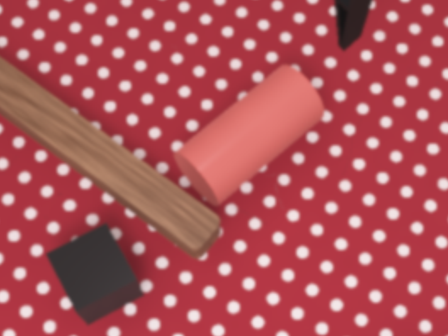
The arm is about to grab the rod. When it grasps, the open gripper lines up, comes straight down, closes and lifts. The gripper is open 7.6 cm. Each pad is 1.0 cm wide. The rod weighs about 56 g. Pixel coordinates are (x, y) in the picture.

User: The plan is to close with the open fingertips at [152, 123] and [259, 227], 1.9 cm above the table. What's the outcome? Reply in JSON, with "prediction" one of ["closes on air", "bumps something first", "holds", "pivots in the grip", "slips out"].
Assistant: {"prediction": "holds"}
